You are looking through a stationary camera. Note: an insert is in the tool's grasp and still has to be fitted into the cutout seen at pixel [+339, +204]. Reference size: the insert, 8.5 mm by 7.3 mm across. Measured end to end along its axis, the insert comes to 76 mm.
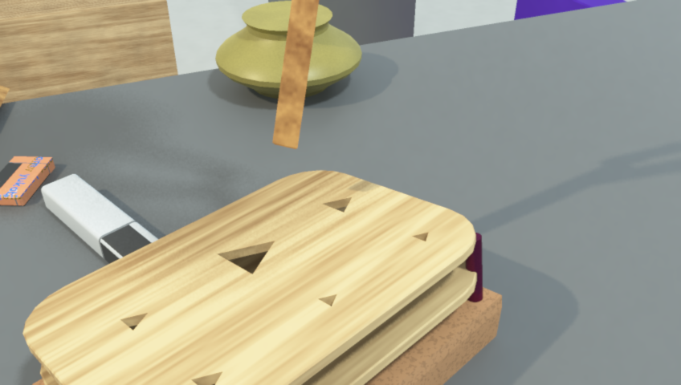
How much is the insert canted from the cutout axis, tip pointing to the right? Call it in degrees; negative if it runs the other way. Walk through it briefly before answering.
Tip at [287, 146]
30 mm back along its center line: [301, 48]
If it were straight, that would be at [271, 51]
The difference has a component of 29.4 px to the right
At about 3.39 px/mm, that's 29.4 / 3.39 = 8.7 mm
Its rear end leans asin(8.7 / 30) = 17° that way, so its tip points to the left
Answer: -17

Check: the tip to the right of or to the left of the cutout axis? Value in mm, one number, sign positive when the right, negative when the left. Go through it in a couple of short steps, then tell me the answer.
Tip at [287, 146], cutout at [339, 204]
Gap along the axis ≈ 22.6 mm
Pushed straight in, it lands at [298, 209]
Its miss has a component of 41.3 px to the left
Scale that way ≈ 3.06 px/mm
Offset = 41.3 / 3.06 = 13.5 mm
Answer: -13.5

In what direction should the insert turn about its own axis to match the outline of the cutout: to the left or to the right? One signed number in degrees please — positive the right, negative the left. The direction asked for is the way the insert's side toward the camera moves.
-27

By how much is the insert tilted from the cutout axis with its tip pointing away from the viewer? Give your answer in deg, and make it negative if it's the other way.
-12

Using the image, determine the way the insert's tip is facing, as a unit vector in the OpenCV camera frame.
[-0.16, 0.96, 0.25]

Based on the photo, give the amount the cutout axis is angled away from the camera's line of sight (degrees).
62 degrees

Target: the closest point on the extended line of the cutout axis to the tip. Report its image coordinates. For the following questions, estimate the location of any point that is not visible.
[330, 140]
